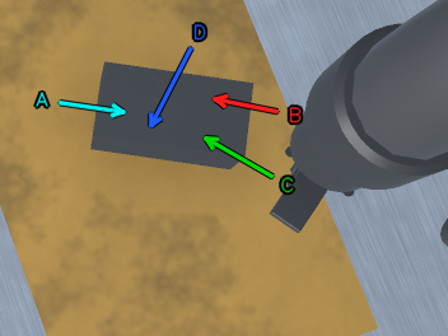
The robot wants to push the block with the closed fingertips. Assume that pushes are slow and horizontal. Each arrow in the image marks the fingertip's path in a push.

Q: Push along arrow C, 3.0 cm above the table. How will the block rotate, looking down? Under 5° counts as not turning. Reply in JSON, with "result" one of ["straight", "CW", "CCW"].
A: {"result": "straight"}
